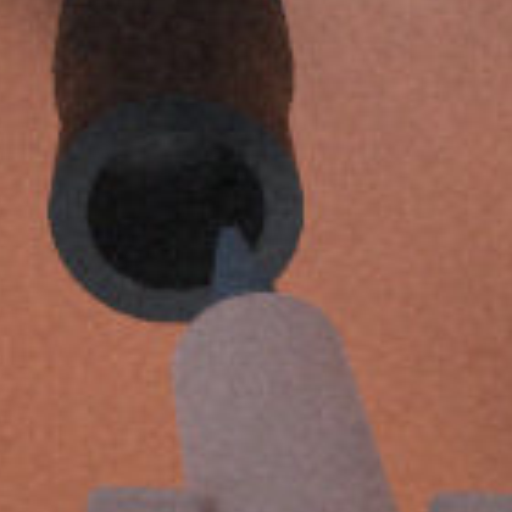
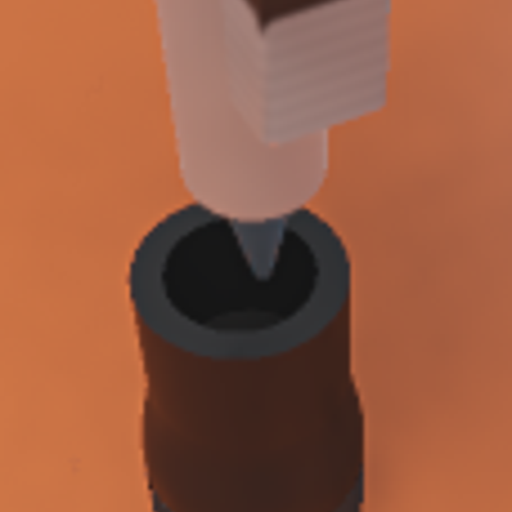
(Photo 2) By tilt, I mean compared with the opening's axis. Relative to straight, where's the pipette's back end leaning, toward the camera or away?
It's leaning toward the camera.
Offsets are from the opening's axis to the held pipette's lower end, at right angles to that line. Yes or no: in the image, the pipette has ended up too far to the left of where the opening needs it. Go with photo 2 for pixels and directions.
No
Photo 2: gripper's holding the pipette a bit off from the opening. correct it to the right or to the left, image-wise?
to the left
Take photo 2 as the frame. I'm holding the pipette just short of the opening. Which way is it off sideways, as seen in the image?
Right.
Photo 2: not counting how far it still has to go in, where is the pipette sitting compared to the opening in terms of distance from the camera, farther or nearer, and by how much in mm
nearer, 4 mm
